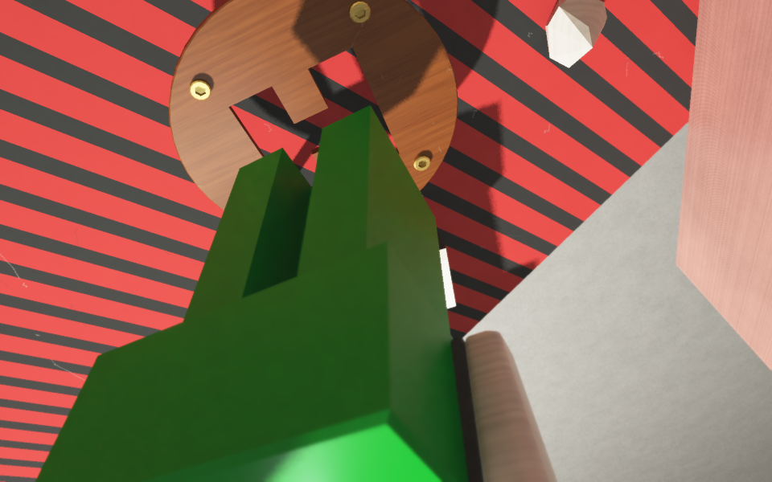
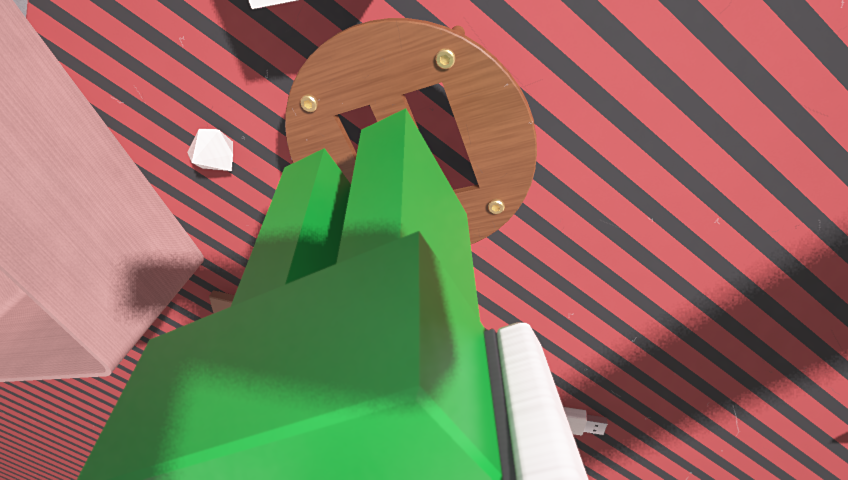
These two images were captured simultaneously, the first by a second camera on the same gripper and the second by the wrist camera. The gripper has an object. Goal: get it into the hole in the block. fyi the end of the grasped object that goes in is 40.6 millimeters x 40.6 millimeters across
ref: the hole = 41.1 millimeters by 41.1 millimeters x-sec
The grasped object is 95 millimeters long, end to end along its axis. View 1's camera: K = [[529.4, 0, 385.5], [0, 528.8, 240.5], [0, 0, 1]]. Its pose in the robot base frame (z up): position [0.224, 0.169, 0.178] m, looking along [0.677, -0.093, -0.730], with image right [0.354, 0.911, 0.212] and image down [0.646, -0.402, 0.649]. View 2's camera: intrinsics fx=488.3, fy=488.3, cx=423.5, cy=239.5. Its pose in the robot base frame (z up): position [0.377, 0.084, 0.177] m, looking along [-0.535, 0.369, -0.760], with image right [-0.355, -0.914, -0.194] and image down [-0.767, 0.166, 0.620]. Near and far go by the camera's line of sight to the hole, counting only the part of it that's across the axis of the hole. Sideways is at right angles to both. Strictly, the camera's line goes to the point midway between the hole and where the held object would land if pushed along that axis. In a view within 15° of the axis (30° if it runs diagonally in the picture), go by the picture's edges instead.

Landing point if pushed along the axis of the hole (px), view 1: (327, 139)
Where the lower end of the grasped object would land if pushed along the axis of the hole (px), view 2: (401, 144)
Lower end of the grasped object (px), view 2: (379, 189)
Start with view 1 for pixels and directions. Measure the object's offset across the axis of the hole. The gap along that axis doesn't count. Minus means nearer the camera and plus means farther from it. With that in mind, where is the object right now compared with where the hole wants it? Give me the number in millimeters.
+3.3 mm
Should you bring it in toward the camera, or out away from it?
In toward the camera
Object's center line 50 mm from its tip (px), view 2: (366, 313)
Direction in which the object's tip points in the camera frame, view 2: [-0.01, -0.65, 0.76]
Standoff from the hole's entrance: 29.6 mm
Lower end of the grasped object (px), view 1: (341, 192)
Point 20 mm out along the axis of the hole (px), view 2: (394, 182)
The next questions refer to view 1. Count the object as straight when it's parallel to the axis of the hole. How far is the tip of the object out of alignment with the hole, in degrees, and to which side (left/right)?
11 degrees, right
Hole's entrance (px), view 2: (407, 152)
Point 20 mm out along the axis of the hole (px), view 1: (328, 165)
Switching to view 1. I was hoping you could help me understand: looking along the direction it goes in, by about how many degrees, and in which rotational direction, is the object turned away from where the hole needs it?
6° counterclockwise
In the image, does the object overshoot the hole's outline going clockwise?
No.
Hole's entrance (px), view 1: (320, 132)
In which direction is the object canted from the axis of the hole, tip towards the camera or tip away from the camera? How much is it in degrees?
Away, 3°
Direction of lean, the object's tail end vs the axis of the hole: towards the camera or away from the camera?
Towards
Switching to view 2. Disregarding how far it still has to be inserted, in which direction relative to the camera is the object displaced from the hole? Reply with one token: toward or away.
toward
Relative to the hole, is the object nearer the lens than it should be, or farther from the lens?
Nearer
